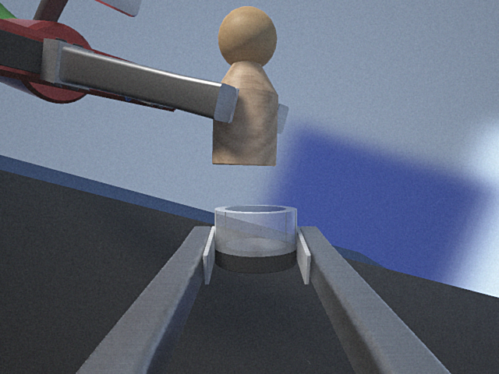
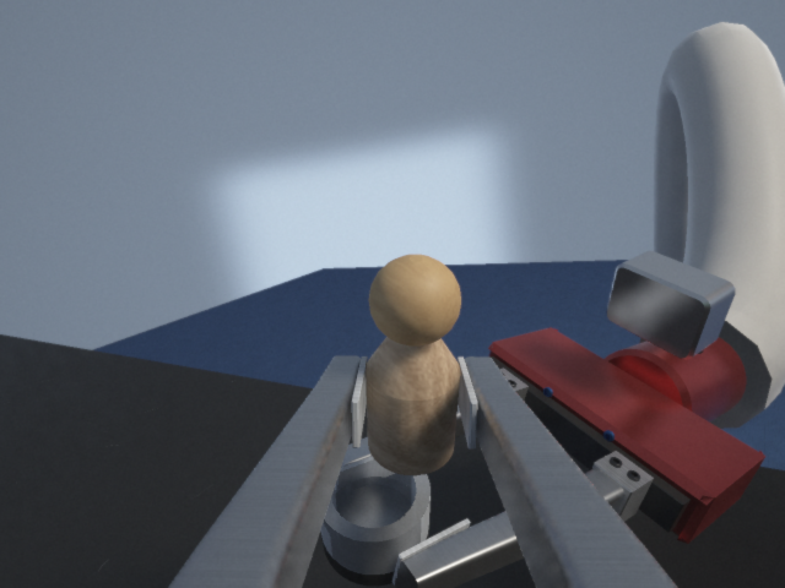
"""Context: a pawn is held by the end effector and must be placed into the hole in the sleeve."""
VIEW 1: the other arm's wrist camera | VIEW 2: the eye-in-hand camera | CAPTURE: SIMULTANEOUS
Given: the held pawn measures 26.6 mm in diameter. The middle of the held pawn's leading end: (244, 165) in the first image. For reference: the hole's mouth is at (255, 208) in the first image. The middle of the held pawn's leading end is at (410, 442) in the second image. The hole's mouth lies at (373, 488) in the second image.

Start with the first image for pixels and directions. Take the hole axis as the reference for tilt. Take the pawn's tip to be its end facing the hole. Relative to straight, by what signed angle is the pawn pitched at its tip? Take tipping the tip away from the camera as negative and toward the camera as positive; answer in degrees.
-2°
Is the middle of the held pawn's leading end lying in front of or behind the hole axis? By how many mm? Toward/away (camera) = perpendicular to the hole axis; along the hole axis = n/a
11.1 mm in front
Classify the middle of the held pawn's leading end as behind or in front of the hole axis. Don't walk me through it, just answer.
In front
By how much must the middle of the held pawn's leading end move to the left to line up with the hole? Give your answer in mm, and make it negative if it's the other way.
-5.0
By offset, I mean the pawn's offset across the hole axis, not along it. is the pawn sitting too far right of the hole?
no
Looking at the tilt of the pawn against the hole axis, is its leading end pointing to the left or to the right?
Left
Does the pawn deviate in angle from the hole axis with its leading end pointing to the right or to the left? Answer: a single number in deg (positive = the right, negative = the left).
-2
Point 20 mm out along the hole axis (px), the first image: (255, 164)
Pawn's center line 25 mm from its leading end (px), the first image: (245, 104)
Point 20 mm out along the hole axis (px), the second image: (371, 446)
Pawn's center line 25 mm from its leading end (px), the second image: (412, 378)
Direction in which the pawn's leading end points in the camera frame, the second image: [0.00, 0.87, 0.49]
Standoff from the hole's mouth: 19.2 mm
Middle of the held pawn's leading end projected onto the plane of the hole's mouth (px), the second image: (410, 482)
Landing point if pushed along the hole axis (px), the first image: (244, 211)
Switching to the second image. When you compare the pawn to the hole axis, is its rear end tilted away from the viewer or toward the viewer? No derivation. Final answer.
Away
